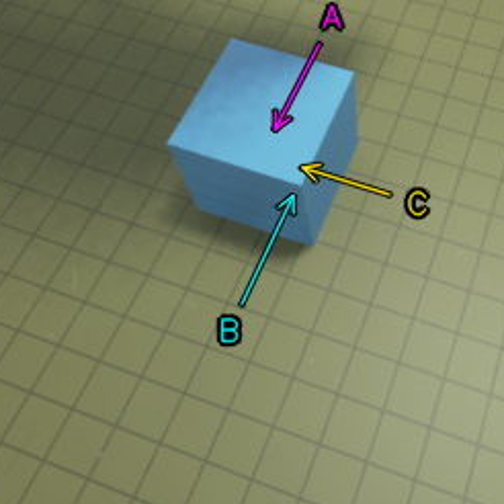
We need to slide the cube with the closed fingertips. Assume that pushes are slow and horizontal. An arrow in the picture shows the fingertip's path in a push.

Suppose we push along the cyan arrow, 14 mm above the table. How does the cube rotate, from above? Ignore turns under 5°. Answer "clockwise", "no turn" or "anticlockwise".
anticlockwise
